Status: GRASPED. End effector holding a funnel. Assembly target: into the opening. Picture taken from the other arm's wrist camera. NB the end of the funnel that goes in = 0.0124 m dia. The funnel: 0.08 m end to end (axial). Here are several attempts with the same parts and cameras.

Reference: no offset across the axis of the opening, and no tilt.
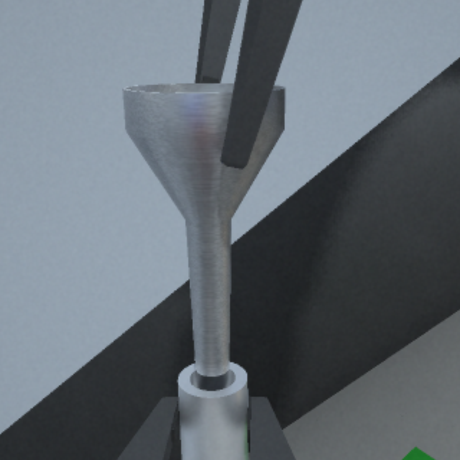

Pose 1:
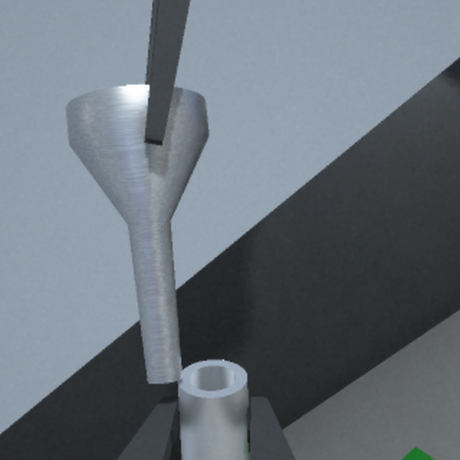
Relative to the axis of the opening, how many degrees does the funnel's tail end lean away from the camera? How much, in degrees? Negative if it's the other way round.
21

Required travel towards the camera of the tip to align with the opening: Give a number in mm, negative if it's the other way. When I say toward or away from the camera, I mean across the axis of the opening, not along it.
-2.4

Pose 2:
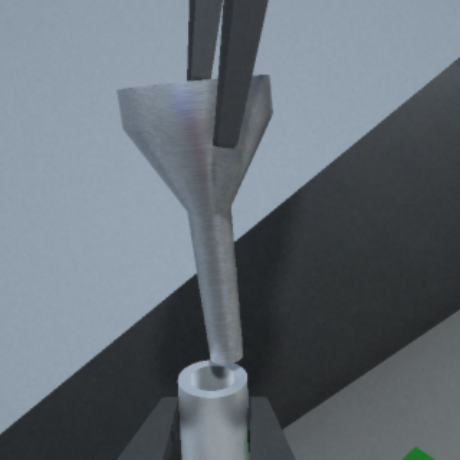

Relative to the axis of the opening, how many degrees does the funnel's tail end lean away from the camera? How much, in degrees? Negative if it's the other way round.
4

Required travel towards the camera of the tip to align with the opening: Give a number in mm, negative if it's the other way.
3.9

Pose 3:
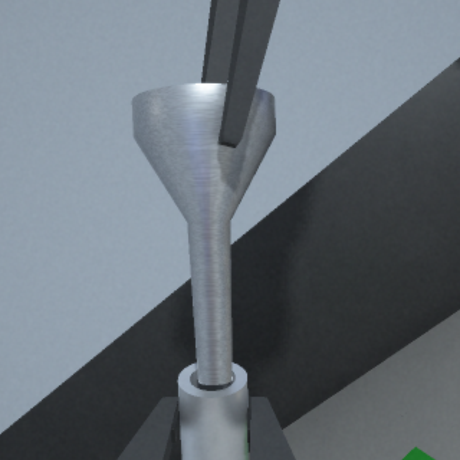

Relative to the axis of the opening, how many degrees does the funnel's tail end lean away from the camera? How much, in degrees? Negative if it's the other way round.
17

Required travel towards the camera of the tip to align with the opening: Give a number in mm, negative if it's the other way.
-4.8

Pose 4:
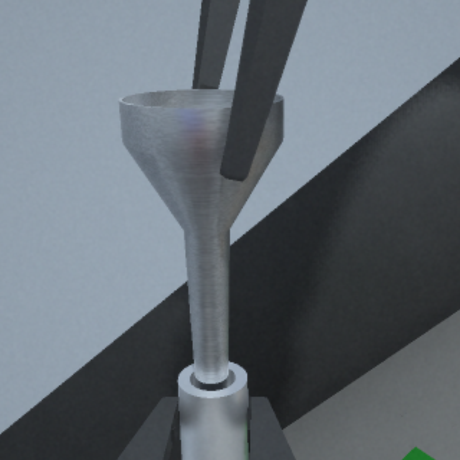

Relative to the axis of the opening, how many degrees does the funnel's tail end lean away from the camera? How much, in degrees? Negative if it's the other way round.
-2

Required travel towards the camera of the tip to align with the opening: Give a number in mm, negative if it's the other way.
-0.1

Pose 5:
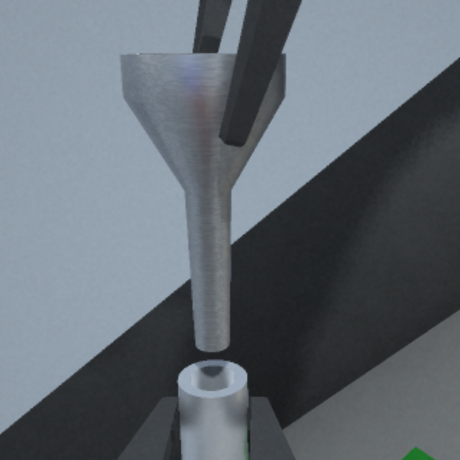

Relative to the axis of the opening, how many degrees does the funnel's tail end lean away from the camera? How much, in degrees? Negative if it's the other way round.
0

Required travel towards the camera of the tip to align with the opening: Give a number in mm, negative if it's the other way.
-0.1

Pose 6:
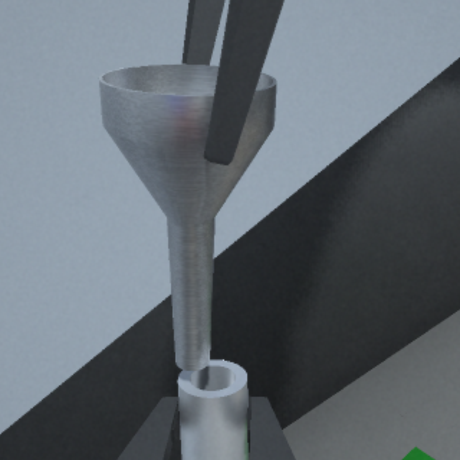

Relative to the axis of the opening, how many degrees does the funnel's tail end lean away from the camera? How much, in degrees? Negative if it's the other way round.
-7

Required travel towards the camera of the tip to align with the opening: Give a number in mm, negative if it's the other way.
-1.2

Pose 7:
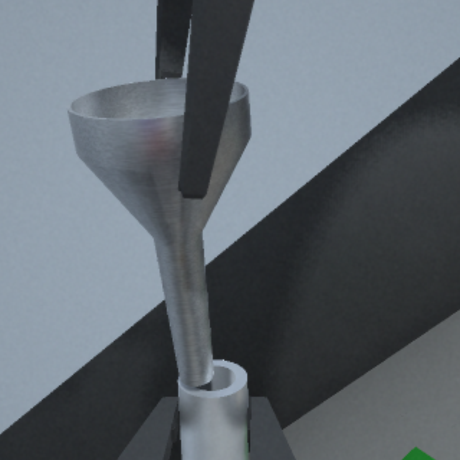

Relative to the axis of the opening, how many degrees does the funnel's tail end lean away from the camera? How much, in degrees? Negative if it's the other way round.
-8

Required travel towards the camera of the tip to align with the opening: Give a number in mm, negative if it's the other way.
-3.7
